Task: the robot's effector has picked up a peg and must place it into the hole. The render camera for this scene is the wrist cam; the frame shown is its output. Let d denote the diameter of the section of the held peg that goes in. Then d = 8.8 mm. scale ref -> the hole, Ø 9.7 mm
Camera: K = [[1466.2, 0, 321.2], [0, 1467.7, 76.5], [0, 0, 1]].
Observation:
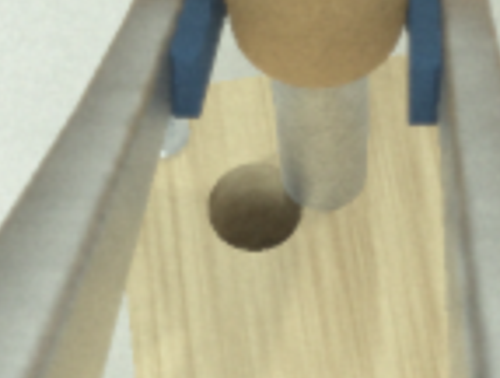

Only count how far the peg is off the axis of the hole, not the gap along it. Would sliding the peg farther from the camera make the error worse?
Yes

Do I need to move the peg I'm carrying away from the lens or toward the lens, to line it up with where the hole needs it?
I need to move it toward the lens.

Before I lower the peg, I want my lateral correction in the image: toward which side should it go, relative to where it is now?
The left.

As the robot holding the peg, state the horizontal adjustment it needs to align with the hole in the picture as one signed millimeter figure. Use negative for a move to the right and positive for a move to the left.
+7 mm
